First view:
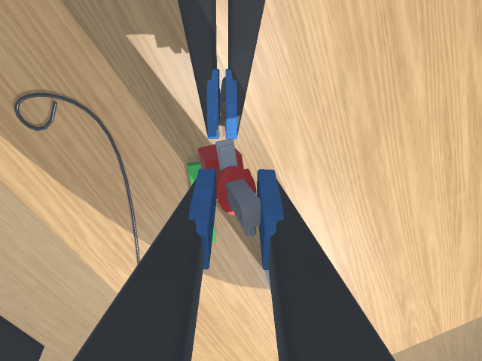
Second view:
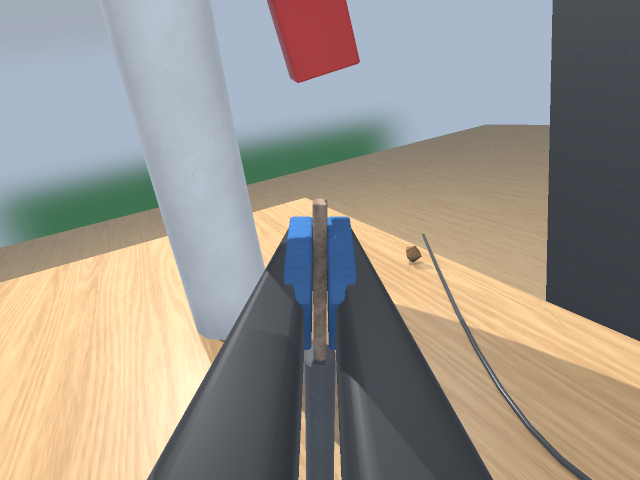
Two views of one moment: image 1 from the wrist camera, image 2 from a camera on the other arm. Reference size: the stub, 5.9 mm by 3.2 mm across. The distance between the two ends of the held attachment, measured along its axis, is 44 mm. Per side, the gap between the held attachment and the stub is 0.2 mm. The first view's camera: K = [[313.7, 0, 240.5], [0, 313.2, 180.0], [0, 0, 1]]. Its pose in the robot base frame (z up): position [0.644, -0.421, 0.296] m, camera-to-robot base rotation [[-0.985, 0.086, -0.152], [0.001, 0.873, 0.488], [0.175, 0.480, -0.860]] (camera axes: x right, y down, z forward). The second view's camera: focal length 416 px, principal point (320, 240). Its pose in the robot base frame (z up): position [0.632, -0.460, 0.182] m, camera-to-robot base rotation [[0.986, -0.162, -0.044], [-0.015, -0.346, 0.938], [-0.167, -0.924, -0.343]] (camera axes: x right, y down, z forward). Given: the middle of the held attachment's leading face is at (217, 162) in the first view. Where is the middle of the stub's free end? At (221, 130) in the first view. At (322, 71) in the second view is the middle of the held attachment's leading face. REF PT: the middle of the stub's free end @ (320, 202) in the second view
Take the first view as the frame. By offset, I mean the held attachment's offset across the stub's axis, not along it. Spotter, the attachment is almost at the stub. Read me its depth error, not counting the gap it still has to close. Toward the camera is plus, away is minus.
-3 mm
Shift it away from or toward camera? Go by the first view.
Toward
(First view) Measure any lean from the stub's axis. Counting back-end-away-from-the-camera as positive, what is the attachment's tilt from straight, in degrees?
-8 degrees
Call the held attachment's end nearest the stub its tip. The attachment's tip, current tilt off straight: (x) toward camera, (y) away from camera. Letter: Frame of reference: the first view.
y
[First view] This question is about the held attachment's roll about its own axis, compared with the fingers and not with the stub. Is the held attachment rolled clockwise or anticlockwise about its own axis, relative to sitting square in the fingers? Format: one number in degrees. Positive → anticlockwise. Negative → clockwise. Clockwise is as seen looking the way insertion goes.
9
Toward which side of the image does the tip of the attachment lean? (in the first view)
Left
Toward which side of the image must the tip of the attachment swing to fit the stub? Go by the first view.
Right
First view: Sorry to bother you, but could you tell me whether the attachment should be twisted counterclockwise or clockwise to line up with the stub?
Clockwise
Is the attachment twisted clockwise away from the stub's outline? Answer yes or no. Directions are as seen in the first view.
No
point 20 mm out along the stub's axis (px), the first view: (219, 147)
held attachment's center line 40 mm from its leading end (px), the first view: (247, 209)
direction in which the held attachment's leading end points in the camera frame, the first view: [-0.29, -0.38, 0.88]
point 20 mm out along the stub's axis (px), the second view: (320, 107)
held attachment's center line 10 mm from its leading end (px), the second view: (309, 19)
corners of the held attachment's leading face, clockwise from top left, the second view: (290, 79), (345, 61), (361, 62), (296, 83)
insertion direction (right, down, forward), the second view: [0.00, 0.94, 0.35]
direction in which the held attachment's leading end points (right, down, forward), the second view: [0.28, 0.86, 0.43]
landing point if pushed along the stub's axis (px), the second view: (322, 198)
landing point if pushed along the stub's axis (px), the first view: (220, 137)
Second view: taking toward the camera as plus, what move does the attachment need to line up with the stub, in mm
+3 mm
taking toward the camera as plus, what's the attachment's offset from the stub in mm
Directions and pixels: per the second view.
-3 mm
